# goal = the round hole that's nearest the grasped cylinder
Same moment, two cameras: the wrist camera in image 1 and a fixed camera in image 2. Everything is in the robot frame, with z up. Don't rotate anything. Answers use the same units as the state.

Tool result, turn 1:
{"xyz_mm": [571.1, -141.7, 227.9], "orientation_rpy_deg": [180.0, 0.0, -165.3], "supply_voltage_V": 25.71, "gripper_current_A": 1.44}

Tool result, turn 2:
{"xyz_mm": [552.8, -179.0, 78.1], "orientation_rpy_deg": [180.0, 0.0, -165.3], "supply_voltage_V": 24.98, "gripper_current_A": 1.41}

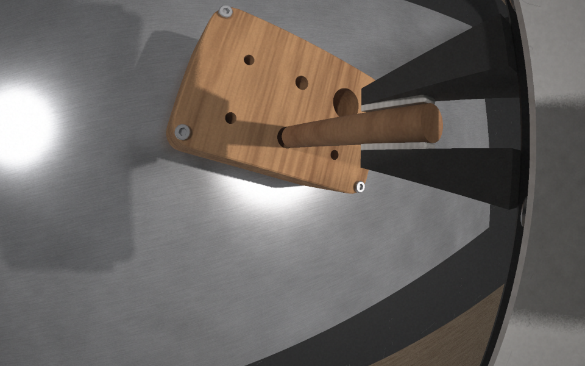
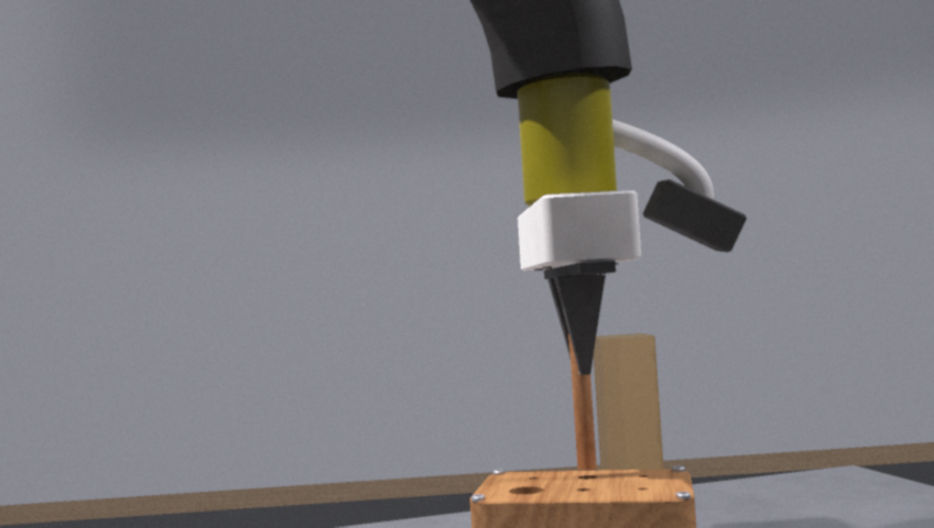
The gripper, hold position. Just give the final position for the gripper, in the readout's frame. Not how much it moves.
[552.8, -179.0, 78.1]

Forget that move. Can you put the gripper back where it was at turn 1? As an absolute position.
[571.1, -141.7, 227.9]
